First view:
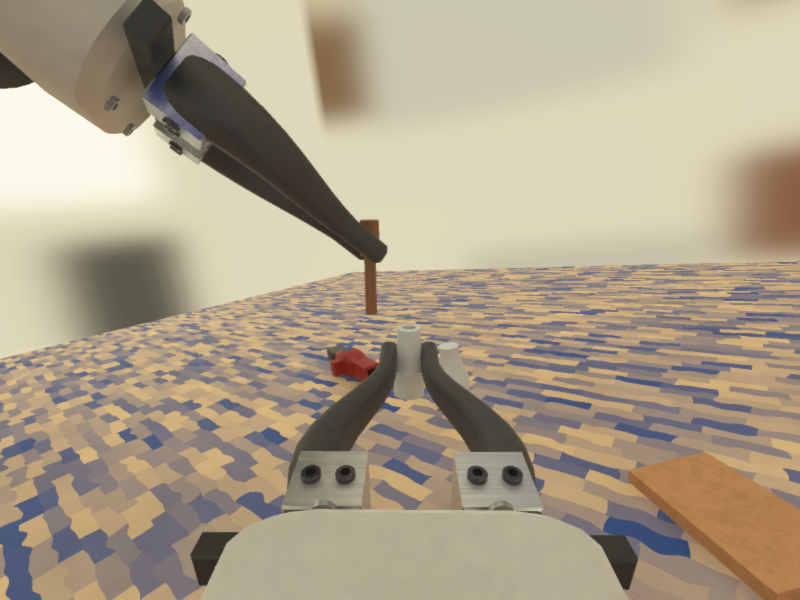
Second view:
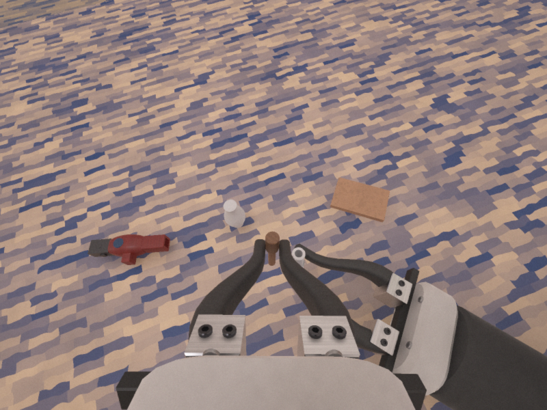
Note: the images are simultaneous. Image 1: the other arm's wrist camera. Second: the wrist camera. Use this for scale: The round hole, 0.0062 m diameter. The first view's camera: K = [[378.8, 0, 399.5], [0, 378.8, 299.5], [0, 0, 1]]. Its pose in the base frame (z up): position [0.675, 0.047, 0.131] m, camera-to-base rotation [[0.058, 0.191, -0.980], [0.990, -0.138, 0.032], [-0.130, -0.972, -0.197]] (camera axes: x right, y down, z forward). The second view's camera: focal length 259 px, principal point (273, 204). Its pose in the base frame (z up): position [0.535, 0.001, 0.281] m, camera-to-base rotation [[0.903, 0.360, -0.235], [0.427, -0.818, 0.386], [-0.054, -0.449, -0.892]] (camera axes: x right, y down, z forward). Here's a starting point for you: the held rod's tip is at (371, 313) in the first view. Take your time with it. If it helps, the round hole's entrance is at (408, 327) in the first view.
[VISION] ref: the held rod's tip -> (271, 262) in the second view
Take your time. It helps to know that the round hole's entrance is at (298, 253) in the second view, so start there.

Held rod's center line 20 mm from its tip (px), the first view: (370, 270)
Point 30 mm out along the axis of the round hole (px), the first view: (408, 256)
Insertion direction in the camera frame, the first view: [0.01, 0.98, 0.21]
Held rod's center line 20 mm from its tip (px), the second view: (272, 251)
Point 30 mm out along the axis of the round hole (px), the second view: (303, 236)
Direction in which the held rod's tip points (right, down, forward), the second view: [-0.01, 0.54, 0.84]
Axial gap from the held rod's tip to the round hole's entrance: 2.6 mm
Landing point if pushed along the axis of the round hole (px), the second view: (271, 263)
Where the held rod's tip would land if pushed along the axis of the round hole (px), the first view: (371, 319)

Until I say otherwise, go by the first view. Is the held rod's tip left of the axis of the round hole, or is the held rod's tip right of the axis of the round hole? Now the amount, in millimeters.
16.5 mm left

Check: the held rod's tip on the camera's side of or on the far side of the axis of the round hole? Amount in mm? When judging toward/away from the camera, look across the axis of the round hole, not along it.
14.5 mm to the far side

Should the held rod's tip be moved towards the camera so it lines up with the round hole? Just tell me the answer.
Yes

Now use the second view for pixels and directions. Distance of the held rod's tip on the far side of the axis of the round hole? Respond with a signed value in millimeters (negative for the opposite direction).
-11.3

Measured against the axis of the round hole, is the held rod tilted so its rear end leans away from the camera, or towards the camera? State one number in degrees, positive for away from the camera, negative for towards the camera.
0
